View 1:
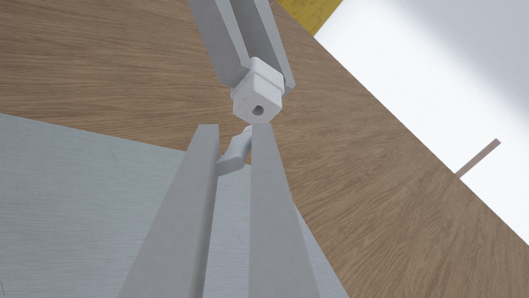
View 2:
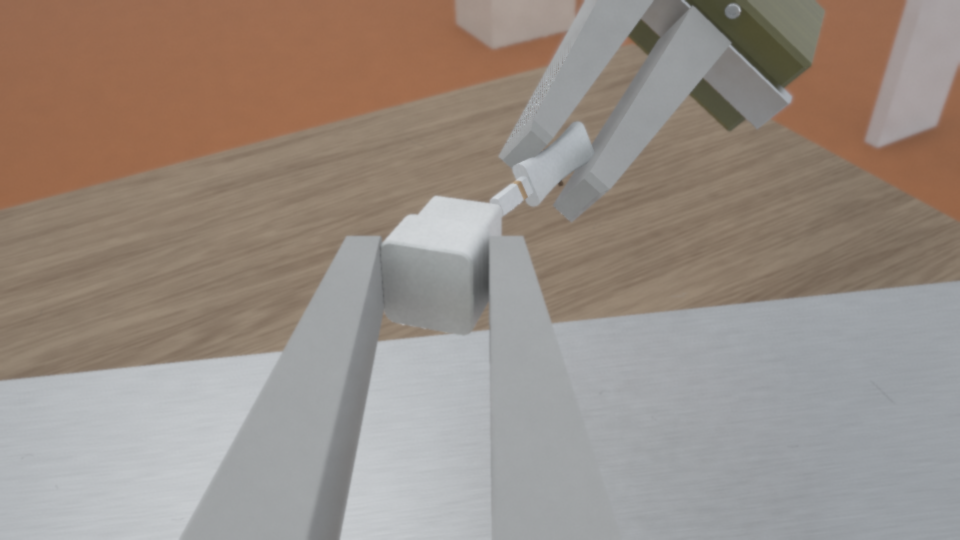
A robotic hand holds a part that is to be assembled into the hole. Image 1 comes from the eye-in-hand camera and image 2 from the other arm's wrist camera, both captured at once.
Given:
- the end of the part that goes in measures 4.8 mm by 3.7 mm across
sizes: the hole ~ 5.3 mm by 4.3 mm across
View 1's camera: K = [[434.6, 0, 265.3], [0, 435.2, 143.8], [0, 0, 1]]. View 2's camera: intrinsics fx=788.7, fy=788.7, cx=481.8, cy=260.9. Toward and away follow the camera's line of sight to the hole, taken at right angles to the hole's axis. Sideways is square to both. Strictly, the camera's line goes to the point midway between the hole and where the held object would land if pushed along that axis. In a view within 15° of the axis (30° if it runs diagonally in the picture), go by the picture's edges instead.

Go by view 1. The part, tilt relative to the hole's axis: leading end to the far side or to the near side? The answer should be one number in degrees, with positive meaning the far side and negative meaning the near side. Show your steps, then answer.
Leading end at [251, 128]
30 mm back along its center line: [232, 159]
If it were straight, that would be at [251, 184]
The difference has a component of 20.6 px to the near side
At about 2.2 px/mm, that's 20.6 / 2.2 = 9.4 mm
Its back end leans asin(9.4 / 30) = 18° that way, so its leading end points to the far side
So: 18

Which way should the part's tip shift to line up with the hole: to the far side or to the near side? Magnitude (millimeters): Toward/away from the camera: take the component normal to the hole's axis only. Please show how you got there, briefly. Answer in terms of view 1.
View 1: leading end at [251, 128], hole at [257, 110]
View 2: leading end at [497, 207], hole at [467, 232]
Let g be the gap along the axis, d the offset away from view 1's camera, and s the offset to the right in view 1
s ≈ -2.1 mm
In view 1 it looks 6.6 mm out along the axis: 0.59 g + 0.81 d + 0.01 s = 6.6
In view 2 it looks 8.3 mm out along the axis: 0.55 g - 0.83 d + 0.08 s = 8.3
Solving: g = 13.2 mm, d = -1.4 mm
So: 1.4 mm to the far side

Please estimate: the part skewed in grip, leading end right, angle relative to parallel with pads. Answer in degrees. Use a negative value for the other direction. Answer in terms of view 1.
11

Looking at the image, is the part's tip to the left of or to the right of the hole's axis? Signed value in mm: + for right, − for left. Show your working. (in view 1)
Leading end at [251, 128], hole at [257, 110]
Gap along the axis ≈ 13.2 mm
Pushed straight in, it lands at [252, 107]
Its miss has a component of 5.2 px left
Scale that way ≈ 2.45 px/mm
Offset = 5.2 / 2.45 = 2.1 mm
So: -2.1

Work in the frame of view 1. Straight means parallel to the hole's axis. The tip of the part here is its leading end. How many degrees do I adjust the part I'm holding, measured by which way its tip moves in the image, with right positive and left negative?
-11°

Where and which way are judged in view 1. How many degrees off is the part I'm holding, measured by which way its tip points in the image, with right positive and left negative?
11°

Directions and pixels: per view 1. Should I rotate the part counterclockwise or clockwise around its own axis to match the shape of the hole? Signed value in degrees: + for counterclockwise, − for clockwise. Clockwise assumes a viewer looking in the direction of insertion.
26

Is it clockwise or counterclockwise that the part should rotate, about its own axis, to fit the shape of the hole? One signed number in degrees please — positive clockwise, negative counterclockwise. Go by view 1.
-26

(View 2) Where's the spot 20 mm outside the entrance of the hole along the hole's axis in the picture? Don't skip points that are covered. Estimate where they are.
[495, 193]

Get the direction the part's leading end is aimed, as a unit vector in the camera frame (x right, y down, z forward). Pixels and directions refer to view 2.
[-0.61, 0.50, -0.61]

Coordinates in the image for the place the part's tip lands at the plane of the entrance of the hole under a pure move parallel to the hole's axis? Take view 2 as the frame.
[479, 234]

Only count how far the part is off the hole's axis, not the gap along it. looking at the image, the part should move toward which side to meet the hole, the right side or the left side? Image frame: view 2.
the left side

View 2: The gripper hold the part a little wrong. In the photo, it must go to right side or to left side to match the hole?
Left side

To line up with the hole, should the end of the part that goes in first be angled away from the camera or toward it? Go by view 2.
toward

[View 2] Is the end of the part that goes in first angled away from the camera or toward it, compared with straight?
away
